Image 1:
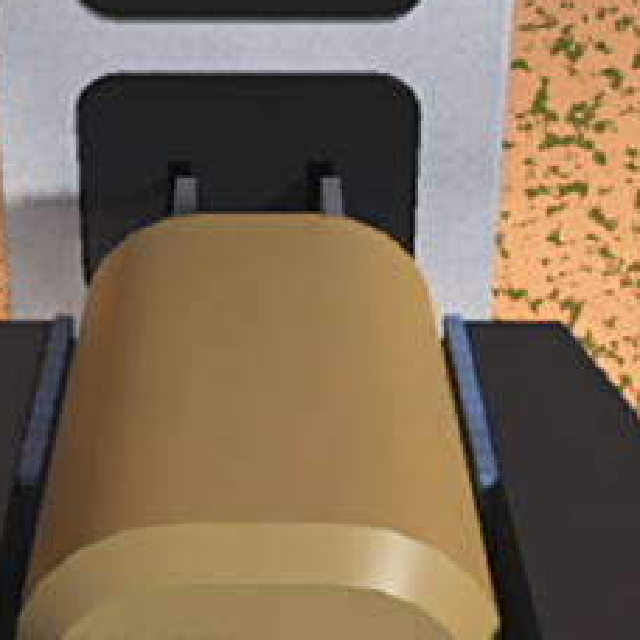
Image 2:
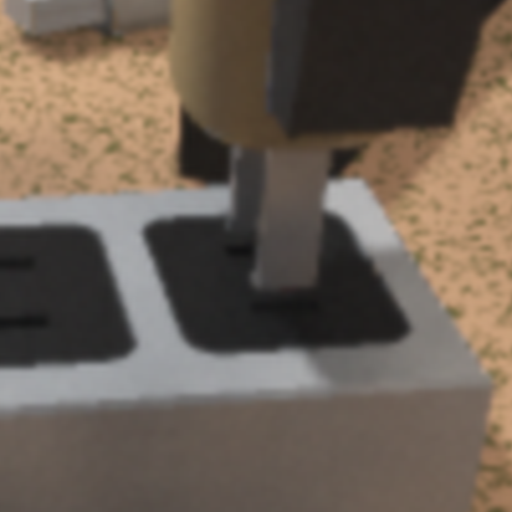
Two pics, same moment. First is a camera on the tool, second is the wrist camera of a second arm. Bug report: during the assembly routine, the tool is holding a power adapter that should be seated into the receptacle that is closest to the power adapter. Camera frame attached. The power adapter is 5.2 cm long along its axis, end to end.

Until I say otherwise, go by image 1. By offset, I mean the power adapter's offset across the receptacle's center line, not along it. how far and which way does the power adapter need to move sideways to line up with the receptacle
0.9 mm left

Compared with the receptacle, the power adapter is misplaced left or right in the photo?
Right
